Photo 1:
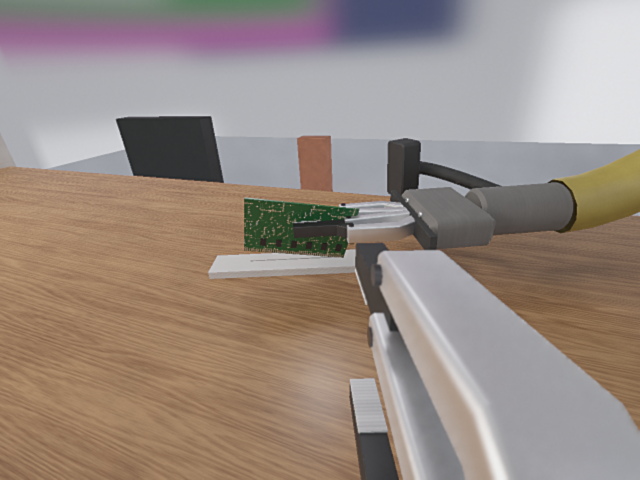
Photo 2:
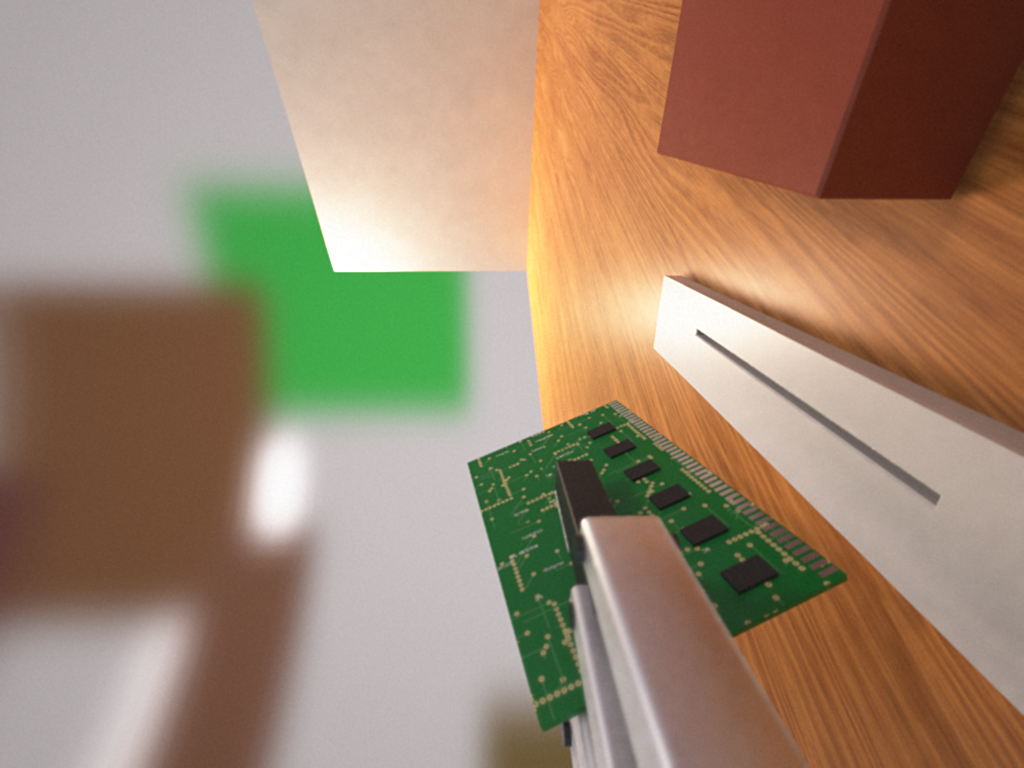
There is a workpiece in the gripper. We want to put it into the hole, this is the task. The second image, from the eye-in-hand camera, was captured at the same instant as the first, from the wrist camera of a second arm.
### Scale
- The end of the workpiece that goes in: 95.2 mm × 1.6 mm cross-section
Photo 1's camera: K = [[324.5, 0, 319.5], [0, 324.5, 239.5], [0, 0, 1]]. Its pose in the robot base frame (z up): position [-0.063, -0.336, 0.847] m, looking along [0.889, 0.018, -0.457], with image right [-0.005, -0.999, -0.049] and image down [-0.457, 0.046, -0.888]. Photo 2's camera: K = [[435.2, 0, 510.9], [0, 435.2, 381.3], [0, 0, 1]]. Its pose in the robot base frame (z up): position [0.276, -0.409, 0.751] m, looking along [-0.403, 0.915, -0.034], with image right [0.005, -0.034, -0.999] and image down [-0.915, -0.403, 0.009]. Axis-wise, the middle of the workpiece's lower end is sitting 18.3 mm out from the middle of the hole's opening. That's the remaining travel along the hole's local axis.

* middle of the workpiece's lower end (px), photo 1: (294, 253)
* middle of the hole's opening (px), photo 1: (296, 258)
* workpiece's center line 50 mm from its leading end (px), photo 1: (301, 214)
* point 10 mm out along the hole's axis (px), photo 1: (295, 250)
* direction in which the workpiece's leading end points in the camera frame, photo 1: [-0.17, 0.69, 0.70]
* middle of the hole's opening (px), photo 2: (771, 385)
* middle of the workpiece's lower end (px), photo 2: (691, 458)
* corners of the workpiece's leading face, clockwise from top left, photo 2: (619, 402), (835, 565), (836, 571), (620, 405)
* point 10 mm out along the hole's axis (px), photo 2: (734, 385)
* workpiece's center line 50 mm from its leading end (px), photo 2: (531, 529)
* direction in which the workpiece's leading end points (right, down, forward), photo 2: [0.92, -0.37, 0.10]
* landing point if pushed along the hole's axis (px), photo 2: (754, 457)
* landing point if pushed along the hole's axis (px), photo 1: (296, 270)
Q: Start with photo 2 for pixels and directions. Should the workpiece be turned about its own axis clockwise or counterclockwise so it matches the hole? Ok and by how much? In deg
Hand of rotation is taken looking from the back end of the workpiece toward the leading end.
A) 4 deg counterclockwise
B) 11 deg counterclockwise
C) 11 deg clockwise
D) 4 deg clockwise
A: D
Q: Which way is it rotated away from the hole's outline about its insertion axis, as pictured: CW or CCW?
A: CCW
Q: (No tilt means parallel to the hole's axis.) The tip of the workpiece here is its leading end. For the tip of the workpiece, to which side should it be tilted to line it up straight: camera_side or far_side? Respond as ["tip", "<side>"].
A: ["tip", "camera_side"]
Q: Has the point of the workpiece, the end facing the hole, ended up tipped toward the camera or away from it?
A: Away from it
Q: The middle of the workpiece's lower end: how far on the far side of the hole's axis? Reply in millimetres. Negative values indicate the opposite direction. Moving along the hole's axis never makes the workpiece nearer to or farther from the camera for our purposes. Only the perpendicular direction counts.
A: +10.2
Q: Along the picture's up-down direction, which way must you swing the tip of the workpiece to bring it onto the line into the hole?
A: Downward
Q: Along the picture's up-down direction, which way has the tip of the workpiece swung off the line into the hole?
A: Upward
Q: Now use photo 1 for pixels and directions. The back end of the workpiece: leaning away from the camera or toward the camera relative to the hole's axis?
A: toward
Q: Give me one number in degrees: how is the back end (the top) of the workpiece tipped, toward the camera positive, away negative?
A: +19°
